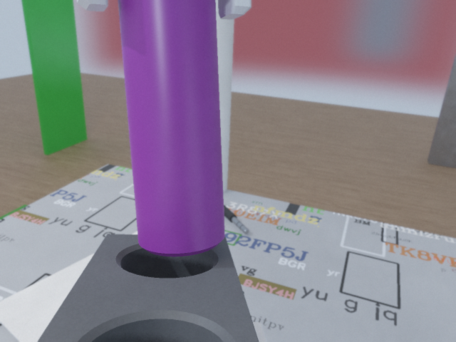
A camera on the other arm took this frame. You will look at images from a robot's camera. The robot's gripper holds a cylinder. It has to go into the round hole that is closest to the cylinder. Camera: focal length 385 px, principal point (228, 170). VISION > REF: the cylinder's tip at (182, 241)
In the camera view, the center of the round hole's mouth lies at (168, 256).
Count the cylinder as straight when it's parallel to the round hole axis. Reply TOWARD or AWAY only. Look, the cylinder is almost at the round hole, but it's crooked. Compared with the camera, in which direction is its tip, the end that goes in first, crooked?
AWAY
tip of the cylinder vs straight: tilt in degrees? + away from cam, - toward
+1.8°
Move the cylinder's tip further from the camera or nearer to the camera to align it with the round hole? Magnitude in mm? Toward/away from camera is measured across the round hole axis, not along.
Nearer, 4.2 mm
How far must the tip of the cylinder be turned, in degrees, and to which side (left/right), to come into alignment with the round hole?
5.7 degrees, left
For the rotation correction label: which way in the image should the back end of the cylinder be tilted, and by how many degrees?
Right, 5.7°
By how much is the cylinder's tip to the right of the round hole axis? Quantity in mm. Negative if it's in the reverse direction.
4.5
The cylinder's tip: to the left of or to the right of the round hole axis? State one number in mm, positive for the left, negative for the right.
-4.5
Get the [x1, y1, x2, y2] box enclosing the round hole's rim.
[120, 241, 214, 276]
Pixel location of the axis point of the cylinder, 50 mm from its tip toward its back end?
(173, 90)
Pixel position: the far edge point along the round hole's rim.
(169, 241)
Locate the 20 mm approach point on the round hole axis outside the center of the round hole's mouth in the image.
(170, 197)
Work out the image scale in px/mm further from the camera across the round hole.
1.1
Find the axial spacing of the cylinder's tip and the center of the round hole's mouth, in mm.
3.9 mm
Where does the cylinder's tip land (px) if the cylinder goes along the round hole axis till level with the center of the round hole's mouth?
(182, 252)
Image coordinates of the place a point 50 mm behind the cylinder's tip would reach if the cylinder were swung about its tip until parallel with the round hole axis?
(189, 90)
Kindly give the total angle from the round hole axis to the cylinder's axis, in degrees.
6.0°
